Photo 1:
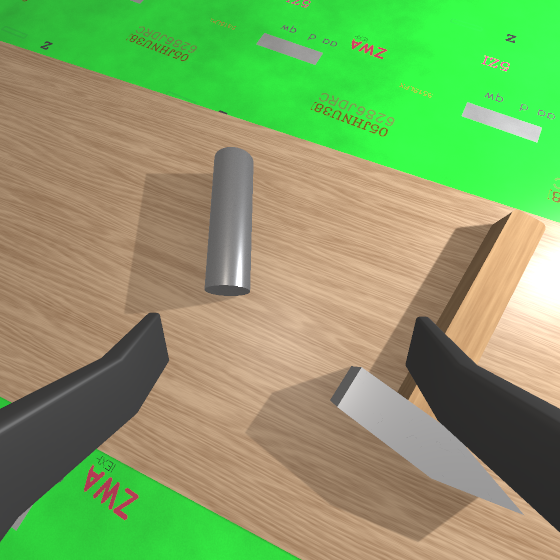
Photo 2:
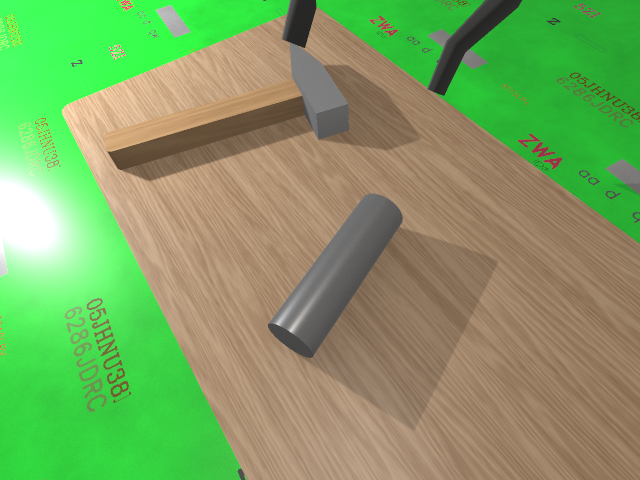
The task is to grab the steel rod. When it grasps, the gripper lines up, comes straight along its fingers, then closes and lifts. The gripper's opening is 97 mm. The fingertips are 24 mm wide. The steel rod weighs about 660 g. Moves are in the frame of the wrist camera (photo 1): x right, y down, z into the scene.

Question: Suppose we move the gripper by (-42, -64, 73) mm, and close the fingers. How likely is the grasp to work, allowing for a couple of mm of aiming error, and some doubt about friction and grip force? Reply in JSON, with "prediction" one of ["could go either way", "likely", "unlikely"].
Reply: {"prediction": "unlikely"}

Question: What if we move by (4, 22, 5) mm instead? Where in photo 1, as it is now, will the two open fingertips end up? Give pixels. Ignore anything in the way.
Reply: (178, 389) and (414, 394)

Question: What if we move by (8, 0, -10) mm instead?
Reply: (174, 344) and (445, 349)

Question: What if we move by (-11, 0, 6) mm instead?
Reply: (144, 335) and (377, 339)

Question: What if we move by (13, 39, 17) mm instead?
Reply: (209, 415) and (422, 420)

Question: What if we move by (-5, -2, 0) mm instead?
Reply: (153, 333) and (398, 337)

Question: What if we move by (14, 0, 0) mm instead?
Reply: (199, 338) and (446, 342)

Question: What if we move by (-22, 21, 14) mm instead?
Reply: (128, 377) and (345, 382)

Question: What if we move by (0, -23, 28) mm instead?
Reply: (188, 280) and (382, 282)
